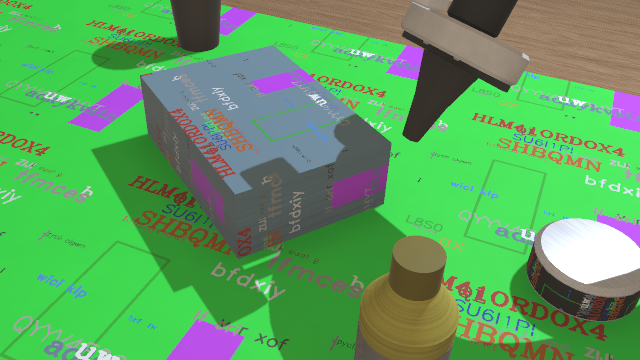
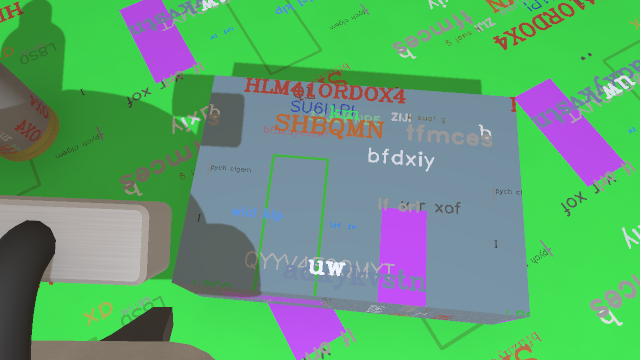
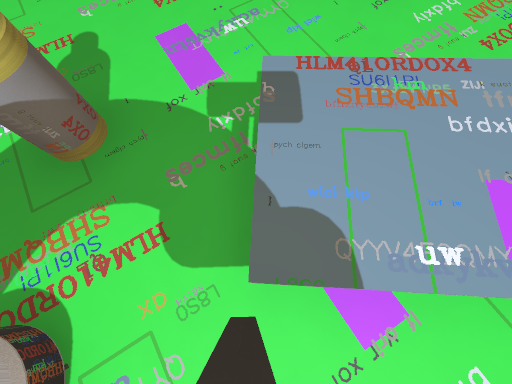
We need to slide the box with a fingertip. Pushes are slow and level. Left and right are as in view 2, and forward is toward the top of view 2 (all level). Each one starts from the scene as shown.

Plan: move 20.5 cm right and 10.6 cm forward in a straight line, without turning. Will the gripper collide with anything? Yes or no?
Yes

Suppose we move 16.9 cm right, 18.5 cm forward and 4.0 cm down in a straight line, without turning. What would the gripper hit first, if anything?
The box

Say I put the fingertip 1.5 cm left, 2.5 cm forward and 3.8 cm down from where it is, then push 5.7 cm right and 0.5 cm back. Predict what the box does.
It slides, and turns counterclockwise by about 15° (seen from above).

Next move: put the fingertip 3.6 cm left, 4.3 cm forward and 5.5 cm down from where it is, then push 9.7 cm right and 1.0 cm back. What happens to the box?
It slides, and turns counterclockwise by about 20° (seen from above).

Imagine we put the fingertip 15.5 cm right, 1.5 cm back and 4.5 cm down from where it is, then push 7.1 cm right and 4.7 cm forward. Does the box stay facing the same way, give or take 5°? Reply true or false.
false

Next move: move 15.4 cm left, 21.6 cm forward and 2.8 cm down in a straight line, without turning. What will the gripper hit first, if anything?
The bottle
